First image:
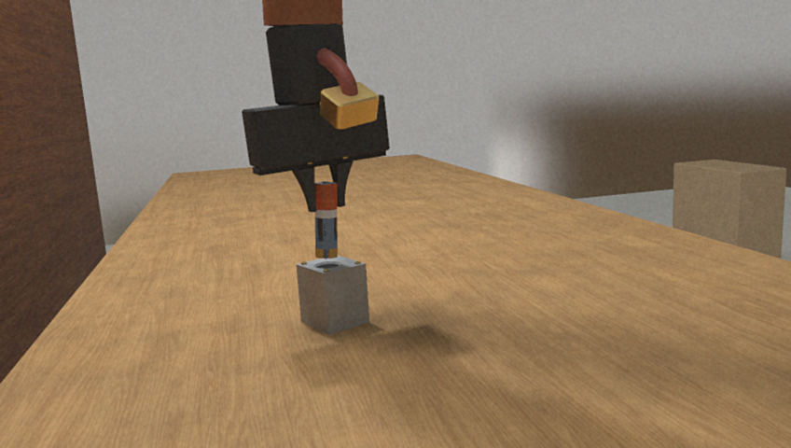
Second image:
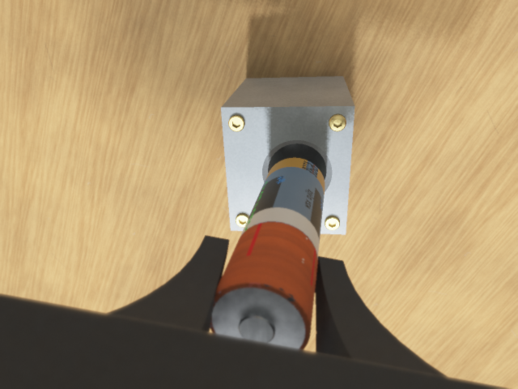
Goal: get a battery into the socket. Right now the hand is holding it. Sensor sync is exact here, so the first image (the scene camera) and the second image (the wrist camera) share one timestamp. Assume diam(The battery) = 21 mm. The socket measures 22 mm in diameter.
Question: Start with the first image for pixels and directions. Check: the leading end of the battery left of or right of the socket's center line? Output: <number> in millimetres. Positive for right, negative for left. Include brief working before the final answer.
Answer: Leading end at [326, 256], socket at [327, 264]
Gap along the axis ≈ 7.7 mm
Pushed straight in, it lands at [327, 264]
Its miss has a component of 0.5 px left
Scale that way ≈ 1.06 px/mm
Offset = 0.5 / 1.06 = 0.5 mm
Answer: -0.5

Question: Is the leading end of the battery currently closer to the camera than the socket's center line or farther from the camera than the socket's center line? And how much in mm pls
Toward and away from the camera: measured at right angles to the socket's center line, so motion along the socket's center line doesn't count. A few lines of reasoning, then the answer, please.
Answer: The first image: leading end at [326, 256], socket at [327, 264]
The second image: leading end at [295, 185], socket at [296, 173]
Let g be the gap along the axis, d the offset away from the first image's camera, and s the offset to the right in the first image
s ≈ -0.5 mm
In the first image it looks 7.8 mm out along the axis: 0.97 g + 0.25 d = 7.8
In the second image it looks 4.2 mm out along the axis: 0.39 g + 0.82 d - 0.42 s = 4.2
Solving: g = 7.7 mm, d = 1.2 mm
Answer: 1.2 mm farther

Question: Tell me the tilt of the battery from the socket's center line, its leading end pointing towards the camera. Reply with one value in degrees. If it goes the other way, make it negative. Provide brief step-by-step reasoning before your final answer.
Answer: If it were straight, the battery would be seen about 76° from end-on
It's seen about 77° from end-on
Its rear end leans 77 - 76 = 1° farther from the camera, so its leading end points closer to the camera
Answer: 1
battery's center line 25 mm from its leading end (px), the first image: [326, 230]
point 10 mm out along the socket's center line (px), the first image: [326, 254]
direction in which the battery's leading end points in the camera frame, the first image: [-0.01, 0.99, 0.17]
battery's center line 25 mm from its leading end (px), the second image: [286, 218]
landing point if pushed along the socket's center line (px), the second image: [296, 176]

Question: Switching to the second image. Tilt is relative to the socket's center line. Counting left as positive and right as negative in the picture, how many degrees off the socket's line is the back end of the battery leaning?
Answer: 4°

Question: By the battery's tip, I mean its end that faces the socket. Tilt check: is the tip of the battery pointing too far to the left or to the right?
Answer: right
